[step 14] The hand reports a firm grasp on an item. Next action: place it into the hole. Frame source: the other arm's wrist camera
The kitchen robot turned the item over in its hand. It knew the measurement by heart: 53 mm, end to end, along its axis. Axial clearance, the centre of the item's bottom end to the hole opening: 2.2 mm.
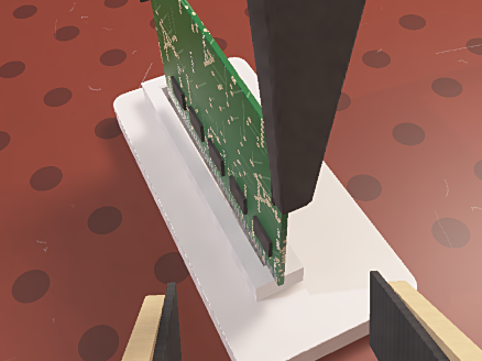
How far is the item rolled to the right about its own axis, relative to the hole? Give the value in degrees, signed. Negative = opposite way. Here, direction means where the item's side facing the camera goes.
0
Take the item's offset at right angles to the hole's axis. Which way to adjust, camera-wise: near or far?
Far.
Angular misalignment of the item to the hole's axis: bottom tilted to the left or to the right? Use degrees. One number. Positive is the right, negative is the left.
-1
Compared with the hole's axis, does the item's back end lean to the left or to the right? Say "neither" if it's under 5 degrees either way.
neither
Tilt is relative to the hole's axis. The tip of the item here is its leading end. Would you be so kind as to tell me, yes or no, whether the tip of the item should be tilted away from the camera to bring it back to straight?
No
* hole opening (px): (210, 161)
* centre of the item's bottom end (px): (218, 176)
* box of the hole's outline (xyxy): [161, 84, 275, 263]
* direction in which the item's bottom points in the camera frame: [0.04, 0.59, 0.81]
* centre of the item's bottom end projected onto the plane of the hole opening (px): (219, 181)
